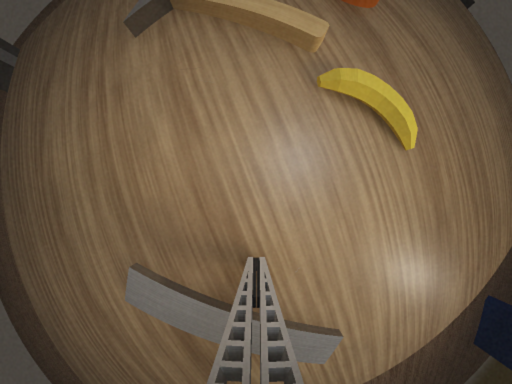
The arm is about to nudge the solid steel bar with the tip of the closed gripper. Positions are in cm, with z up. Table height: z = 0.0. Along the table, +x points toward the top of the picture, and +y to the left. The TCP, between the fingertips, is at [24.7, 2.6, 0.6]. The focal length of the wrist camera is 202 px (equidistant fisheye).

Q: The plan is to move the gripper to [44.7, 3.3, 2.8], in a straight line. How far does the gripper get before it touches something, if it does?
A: All the way

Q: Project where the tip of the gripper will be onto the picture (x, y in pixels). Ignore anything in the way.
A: [248, 19]

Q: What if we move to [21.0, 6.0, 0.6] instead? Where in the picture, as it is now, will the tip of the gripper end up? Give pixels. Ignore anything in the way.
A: [216, 302]

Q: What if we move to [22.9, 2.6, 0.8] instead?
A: [256, 285]
